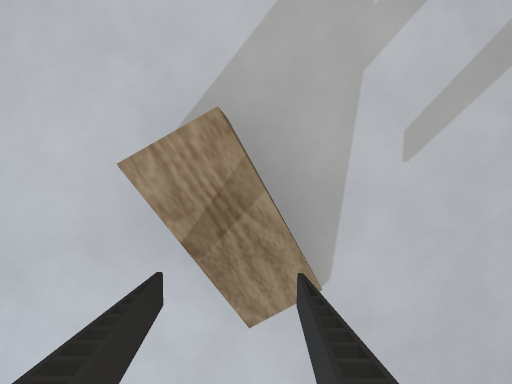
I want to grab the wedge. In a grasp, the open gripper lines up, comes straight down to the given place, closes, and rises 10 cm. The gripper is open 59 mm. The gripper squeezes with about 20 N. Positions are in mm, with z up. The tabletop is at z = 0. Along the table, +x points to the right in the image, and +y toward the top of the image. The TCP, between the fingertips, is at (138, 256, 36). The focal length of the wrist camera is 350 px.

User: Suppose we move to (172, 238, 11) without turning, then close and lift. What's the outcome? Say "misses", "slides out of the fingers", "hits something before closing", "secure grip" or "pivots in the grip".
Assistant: hits something before closing

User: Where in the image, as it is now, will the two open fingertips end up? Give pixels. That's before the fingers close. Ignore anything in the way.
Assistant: (241, 303) and (354, 304)
